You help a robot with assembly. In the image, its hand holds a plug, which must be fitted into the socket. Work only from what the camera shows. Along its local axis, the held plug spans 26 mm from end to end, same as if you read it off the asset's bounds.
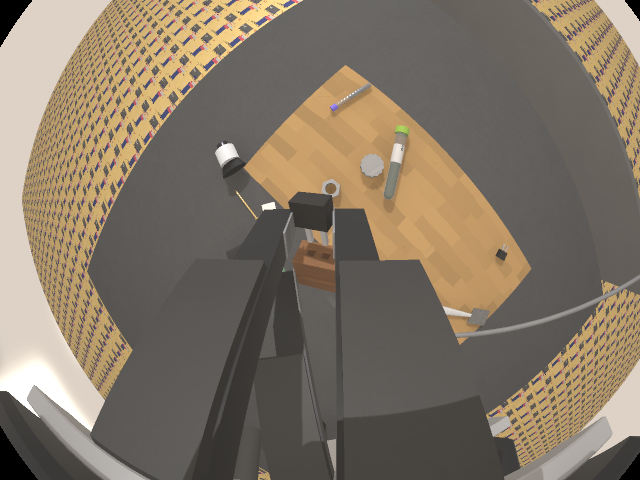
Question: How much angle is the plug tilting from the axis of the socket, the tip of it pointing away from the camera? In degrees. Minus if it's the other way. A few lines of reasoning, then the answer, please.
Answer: Tip at [318, 242]
20 mm back along its center line: [311, 209]
If it were straight, that would be at [314, 212]
The difference has a component of 3.8 px further from the camera
At about 1.48 px/mm, that's 3.8 / 1.48 = 2.6 mm
Its rear end leans asin(2.6 / 20) = 7° that way, so its tip points nearer to the camera
Answer: -7
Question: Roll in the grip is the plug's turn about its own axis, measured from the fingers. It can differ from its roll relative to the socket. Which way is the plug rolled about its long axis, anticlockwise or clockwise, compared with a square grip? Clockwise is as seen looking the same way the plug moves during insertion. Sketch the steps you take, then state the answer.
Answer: Across its tip, its midline runs from [308, 240] to [327, 244]
Square in the fingers, that would run from [307, 243] to [328, 241]
So it's rolled about 22° clockwise
Answer: Clockwise
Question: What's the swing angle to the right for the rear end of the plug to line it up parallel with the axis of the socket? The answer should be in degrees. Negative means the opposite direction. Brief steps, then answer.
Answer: Tip at [318, 242]
20 mm back along its center line: [311, 209]
If it were straight, that would be at [314, 212]
The difference has a component of 2.3 px to the left
At about 2.27 px/mm, that's 2.3 / 2.27 = 1.0 mm
Its rear end leans asin(1.0 / 20) = 3° that way, so its tip points to the right
Answer: 3
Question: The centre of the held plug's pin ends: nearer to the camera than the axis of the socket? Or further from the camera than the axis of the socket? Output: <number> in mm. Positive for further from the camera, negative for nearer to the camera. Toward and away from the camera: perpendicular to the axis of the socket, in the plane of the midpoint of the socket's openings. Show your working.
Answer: Tip at [318, 242], socket at [318, 254]
Gap along the axis ≈ 6.8 mm
Pushed straight in, it lands at [319, 251]
Its miss has a component of 2.7 px further from the camera
Scale that way ≈ 1.51 px/mm
Offset = 2.7 / 1.51 = 1.8 mm
Answer: 1.8
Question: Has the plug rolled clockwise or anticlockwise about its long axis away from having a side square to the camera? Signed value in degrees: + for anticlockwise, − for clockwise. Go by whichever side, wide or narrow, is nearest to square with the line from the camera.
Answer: -32
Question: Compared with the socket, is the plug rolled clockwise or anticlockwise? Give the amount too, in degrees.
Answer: Clockwise, 5°
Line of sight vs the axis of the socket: 39°
